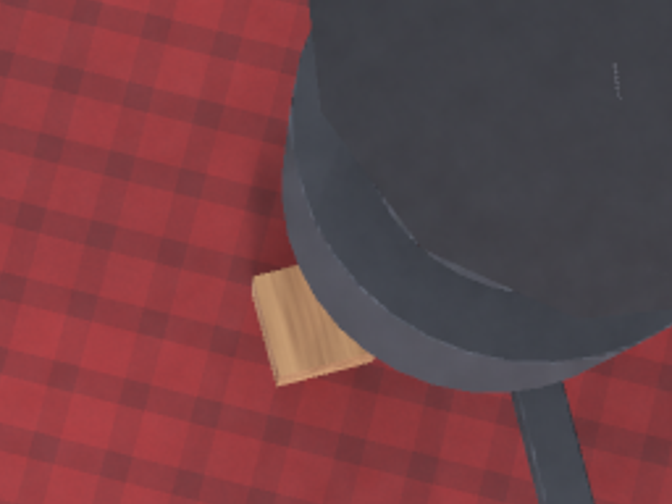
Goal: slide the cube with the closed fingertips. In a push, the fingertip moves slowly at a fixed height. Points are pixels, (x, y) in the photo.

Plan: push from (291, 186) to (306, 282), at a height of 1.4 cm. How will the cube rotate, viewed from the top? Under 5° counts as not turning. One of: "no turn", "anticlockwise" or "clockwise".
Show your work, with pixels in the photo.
In the photo, it goes mostly down.
The center of mass is at (313, 320).
The push's line passes through the center of mass.
Pushing down, through the center of mass, slides it with almost no turn.
Answer: no turn
